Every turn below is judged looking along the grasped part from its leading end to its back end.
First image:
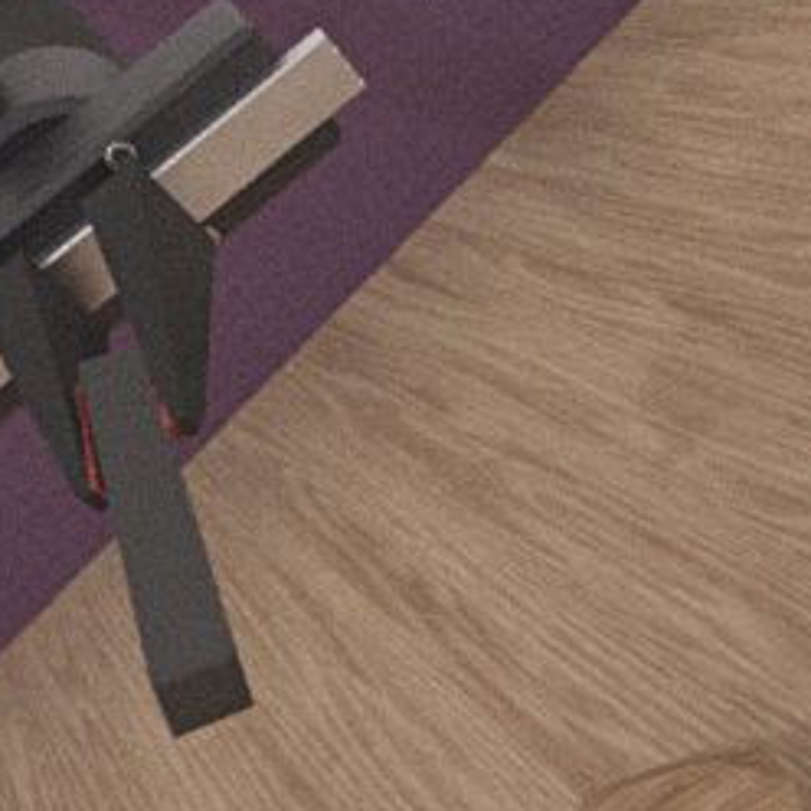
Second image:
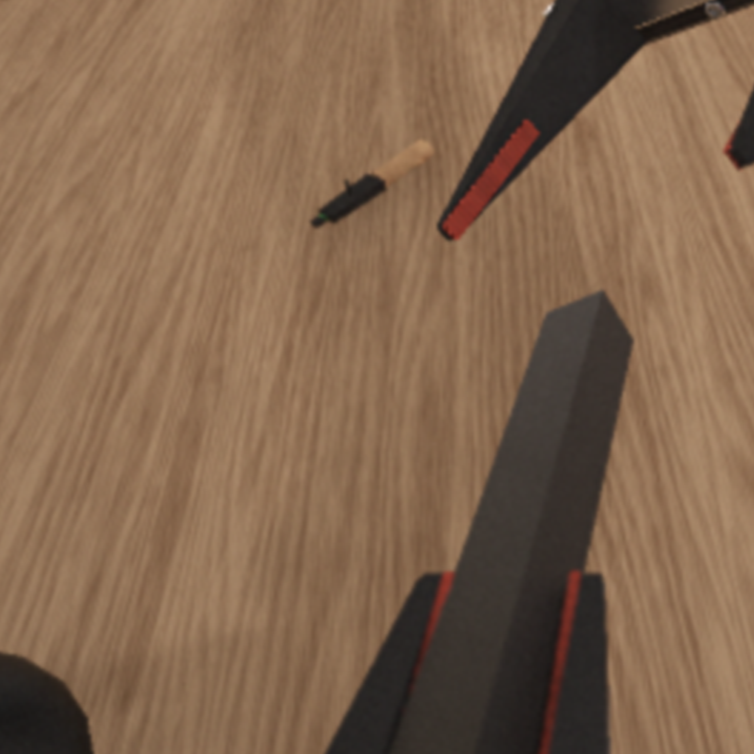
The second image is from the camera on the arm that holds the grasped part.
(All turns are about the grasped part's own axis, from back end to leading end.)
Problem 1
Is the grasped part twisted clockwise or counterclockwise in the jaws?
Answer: Clockwise
